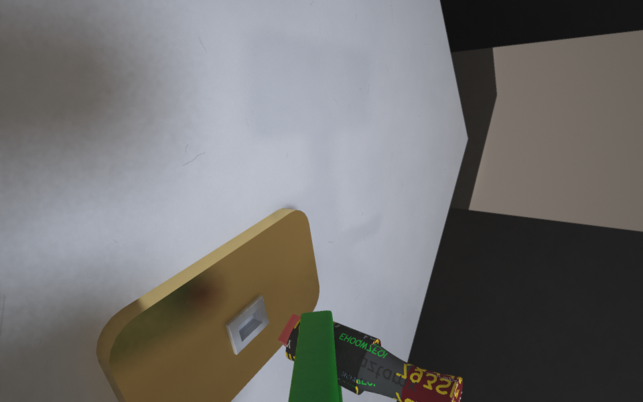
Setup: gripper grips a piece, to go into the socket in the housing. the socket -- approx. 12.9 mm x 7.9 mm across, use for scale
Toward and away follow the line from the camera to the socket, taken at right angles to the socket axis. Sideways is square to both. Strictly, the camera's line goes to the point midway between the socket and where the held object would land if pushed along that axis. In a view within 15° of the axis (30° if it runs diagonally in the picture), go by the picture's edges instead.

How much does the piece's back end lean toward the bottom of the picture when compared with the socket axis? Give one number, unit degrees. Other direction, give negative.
1
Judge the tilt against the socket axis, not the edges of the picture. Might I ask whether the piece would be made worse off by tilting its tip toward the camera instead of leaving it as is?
No
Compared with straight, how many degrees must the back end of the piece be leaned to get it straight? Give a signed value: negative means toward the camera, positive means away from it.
+2°
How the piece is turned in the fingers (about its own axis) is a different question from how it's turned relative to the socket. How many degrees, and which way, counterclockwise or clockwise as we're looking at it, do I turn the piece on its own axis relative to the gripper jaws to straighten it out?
24 degrees clockwise
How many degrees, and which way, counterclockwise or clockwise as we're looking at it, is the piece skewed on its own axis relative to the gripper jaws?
24 degrees counterclockwise
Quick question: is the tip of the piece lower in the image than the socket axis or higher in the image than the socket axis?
Higher
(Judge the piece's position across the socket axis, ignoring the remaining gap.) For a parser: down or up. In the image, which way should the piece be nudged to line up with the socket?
down
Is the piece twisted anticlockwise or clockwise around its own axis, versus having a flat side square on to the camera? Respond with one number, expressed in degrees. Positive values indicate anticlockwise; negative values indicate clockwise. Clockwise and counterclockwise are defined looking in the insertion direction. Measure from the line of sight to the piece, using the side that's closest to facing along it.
-12
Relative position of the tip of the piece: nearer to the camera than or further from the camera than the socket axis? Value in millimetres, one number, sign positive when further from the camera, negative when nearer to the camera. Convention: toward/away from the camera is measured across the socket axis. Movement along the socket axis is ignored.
-2.8
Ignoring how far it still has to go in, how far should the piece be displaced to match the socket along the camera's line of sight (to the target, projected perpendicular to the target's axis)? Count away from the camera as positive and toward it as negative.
+2.8 mm
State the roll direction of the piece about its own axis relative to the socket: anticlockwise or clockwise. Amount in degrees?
Anticlockwise, 24°
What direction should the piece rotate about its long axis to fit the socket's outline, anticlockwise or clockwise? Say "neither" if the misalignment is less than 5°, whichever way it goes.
Clockwise
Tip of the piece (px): (288, 329)
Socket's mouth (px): (250, 324)
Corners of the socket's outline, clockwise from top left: (237, 327), (259, 308), (262, 322), (241, 341)
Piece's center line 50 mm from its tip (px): (407, 383)
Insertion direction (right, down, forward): [-0.82, -0.12, 0.56]
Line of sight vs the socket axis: 51°
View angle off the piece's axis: 55°
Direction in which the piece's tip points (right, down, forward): [-0.80, -0.12, 0.59]
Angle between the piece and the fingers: 54°
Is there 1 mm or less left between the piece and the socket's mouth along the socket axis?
No
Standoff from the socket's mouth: 21.0 mm
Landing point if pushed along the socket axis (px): (250, 313)
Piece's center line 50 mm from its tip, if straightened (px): (409, 380)
